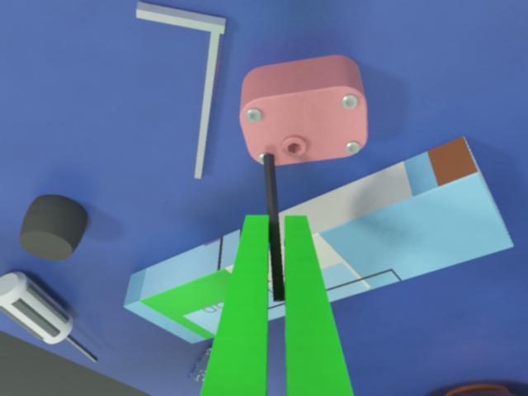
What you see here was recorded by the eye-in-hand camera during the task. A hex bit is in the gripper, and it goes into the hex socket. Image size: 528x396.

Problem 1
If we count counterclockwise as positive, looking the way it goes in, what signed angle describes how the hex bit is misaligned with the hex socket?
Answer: -9.8°

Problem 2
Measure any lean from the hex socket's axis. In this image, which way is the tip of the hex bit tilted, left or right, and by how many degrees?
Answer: Left, 3.8 degrees

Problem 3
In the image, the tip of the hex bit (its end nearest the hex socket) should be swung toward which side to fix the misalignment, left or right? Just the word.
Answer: right

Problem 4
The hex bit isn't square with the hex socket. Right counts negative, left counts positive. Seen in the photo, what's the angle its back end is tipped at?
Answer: -3.8°

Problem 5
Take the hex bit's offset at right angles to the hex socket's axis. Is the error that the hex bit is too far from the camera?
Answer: No

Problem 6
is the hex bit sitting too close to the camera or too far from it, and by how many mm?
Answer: too close to the camera, 1 mm

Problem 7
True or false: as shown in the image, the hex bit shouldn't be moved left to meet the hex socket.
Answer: True

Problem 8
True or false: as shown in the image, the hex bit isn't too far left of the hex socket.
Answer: False

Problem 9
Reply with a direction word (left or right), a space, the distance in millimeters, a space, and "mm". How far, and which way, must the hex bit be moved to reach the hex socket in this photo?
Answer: right 9 mm

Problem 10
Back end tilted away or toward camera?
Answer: away

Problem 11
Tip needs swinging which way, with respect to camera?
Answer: Away from the camera.
